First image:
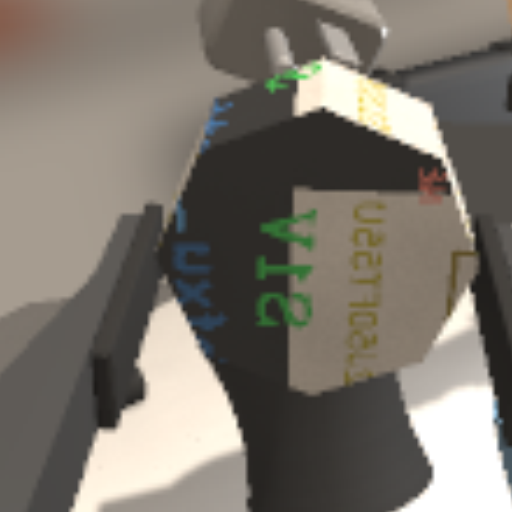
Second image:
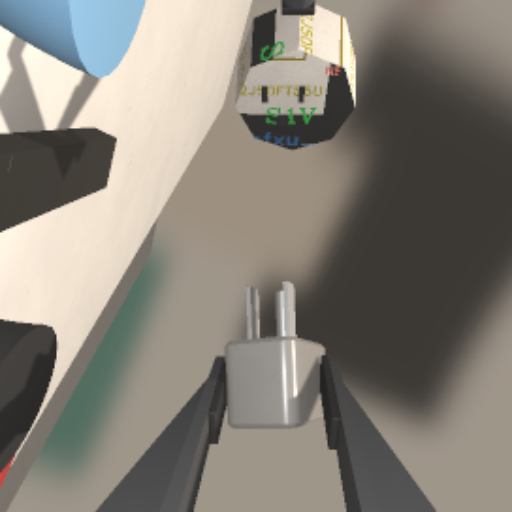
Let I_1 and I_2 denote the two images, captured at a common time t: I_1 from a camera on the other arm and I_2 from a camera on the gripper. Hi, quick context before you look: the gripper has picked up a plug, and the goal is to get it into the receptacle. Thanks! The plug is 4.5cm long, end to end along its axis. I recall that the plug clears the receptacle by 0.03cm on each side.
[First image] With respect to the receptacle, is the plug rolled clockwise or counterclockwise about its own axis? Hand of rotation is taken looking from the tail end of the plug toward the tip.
Counterclockwise
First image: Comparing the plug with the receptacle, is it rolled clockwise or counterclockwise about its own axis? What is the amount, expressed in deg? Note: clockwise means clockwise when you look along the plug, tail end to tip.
Counterclockwise, 22.2°
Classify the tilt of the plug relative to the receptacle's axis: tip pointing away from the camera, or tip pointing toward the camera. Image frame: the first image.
Away
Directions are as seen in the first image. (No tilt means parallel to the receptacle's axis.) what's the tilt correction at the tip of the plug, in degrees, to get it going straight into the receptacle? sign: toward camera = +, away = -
+4.5°
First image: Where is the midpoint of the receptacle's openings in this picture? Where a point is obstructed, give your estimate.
[316, 226]
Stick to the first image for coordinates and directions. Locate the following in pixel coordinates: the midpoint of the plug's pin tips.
[310, 79]
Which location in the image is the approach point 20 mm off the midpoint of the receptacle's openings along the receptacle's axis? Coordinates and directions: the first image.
[318, 173]
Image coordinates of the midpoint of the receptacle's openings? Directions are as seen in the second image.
[282, 107]
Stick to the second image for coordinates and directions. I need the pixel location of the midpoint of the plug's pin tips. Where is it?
[275, 288]
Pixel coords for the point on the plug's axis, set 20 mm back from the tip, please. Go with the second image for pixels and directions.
[278, 347]
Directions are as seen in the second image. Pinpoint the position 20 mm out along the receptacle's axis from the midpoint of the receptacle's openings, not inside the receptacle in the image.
[280, 156]
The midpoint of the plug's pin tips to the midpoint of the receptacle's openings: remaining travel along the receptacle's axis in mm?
68 mm
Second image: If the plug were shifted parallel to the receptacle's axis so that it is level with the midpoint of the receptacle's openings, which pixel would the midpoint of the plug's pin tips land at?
[283, 112]
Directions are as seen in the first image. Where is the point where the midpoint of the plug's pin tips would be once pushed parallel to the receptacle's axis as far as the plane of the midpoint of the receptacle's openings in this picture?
[299, 224]
